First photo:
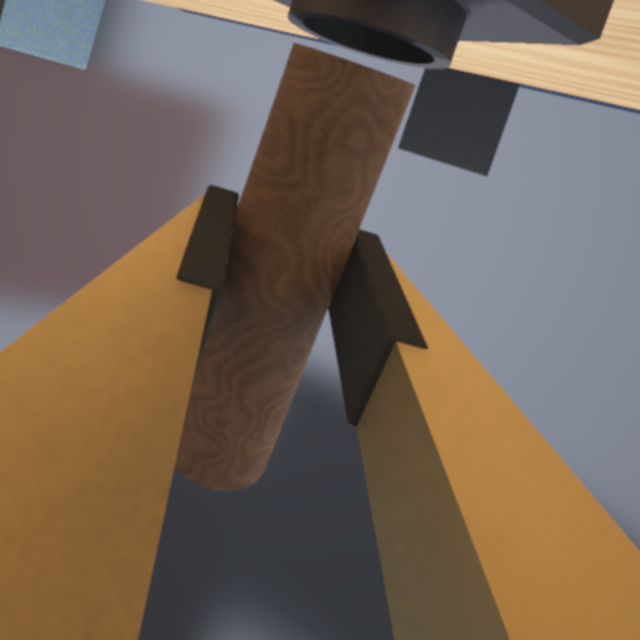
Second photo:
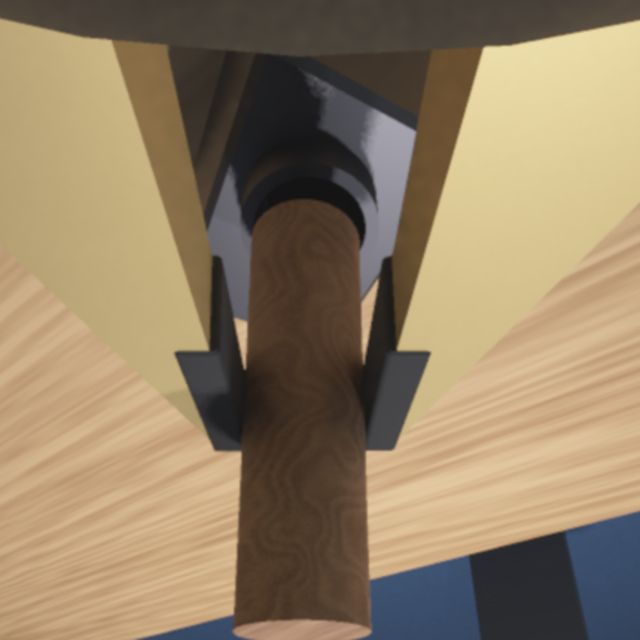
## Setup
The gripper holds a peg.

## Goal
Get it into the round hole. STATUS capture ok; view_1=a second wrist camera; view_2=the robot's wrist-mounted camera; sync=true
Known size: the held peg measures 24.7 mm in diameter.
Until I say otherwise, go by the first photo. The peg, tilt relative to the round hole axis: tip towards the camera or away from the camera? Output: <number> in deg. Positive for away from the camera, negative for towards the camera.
-5.8
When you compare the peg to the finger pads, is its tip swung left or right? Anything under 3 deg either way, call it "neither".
neither
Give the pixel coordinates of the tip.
[354, 64]
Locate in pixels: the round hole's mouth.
[367, 42]
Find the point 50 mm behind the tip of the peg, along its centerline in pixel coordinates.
[270, 292]
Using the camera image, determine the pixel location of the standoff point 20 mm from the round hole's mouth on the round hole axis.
[334, 141]
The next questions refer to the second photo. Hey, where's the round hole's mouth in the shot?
[309, 232]
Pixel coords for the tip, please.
[305, 246]
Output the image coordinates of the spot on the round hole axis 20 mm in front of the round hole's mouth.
[311, 295]
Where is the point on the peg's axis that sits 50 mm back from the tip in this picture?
[303, 441]
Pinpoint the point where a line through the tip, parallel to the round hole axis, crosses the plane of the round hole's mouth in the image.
[305, 232]
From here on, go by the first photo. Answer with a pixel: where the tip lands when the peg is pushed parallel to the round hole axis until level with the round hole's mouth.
[361, 40]
